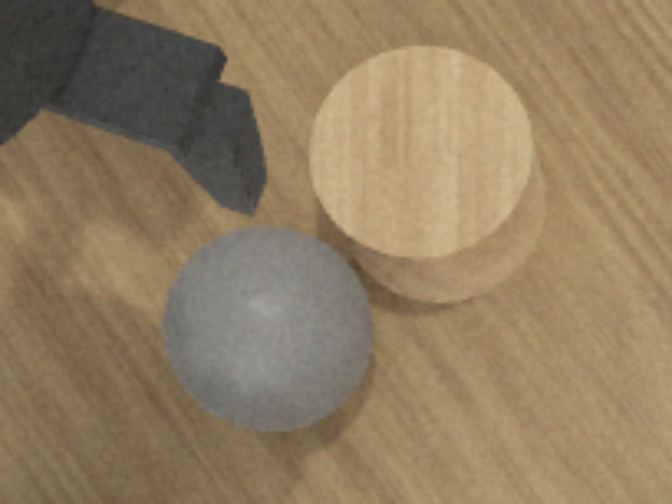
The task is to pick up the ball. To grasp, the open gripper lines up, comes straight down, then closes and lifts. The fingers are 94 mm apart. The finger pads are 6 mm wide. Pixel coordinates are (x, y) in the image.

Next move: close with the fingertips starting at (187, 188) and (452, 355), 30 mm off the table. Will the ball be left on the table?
Yes
